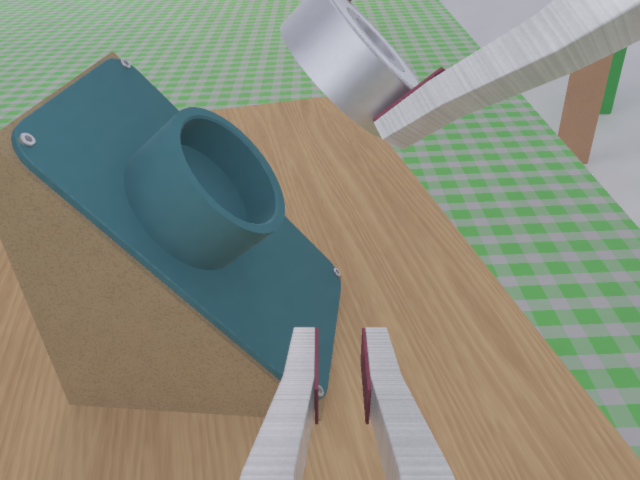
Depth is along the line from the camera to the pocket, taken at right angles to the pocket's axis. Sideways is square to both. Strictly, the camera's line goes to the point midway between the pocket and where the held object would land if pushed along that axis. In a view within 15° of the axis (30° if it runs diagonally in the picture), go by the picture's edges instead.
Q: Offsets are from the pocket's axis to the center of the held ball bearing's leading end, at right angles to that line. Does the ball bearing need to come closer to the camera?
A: No.
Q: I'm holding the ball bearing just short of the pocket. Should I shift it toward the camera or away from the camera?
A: I should shift it away from the camera.
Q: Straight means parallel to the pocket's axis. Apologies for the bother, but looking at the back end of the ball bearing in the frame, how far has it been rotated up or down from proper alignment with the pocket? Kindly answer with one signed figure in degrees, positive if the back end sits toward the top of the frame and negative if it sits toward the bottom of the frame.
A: +5°
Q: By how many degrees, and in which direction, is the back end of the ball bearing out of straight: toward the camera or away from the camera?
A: 4°, away from the camera
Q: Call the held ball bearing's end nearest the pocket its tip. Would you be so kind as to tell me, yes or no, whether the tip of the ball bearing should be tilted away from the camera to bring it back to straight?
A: Yes
